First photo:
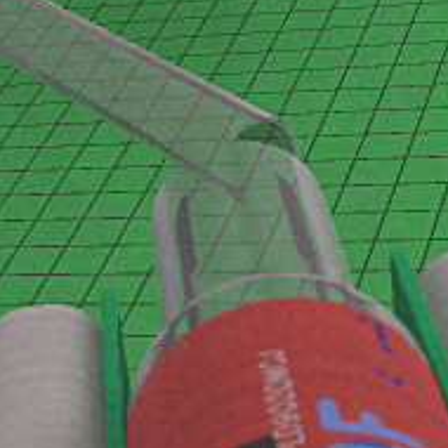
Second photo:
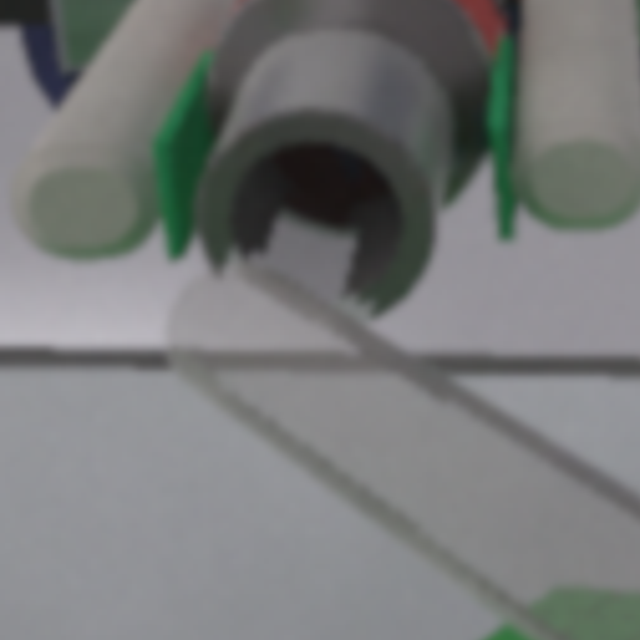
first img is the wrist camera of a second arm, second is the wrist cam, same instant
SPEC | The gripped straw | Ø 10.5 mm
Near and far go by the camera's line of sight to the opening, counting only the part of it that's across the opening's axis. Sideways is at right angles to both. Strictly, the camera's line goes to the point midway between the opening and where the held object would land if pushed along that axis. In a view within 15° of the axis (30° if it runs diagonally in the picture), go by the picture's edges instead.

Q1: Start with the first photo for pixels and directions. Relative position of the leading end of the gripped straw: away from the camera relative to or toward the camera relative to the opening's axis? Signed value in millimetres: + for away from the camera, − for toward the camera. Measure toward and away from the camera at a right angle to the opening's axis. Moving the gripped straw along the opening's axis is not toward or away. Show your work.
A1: The first photo: leading end at (260, 161), opening at (238, 223)
The second photo: leading end at (238, 332), opening at (317, 221)
Let g be the gap along the axis, d the offset away from the first photo's camera, and s the offset to the right in the first photo
s ≈ 3.8 mm
In the first photo it looks 6.4 mm out along the axis: 0.4 g - 0.91 d + 0.02 s = 6.4
In the second photo it looks 9.4 mm out along the axis: 0.28 g + 0.93 d + 0.25 s = 9.4
Solving: g = 21.7 mm, d = 2.6 mm
Final answer: 2.6
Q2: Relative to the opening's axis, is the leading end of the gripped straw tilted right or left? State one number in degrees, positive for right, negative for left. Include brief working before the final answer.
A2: Leading end at (260, 161)
50 mm back along its center line: (74, 57)
If it were straight, that would be at (225, 29)
The difference has a component of 151.9 px left
At about 7.26 px/mm, that's 151.9 / 7.26 = 20.9 mm
Its rear end leans asin(20.9 / 50) = 25° that way, so its leading end points right
Final answer: 25
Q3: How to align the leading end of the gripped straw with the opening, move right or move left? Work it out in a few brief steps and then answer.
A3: Leading end at (260, 161), opening at (238, 223)
Gap along the axis ≈ 21.7 mm
Pushed straight in, it lands at (280, 237)
Its miss has a component of 36.7 px right
Scale that way ≈ 9.66 px/mm
Offset = 36.7 / 9.66 = 3.8 mm
Final answer: Left
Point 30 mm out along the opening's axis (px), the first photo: (217, 122)
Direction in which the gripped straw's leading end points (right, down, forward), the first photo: [0.46, 0.37, -0.81]
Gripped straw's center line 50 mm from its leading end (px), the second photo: (527, 527)
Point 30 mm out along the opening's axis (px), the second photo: (282, 334)
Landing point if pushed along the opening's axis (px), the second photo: (266, 251)
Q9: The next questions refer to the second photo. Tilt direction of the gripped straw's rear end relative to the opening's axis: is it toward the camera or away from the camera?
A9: Toward
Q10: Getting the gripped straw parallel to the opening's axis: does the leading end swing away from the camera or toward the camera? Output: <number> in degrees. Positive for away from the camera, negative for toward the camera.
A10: -11
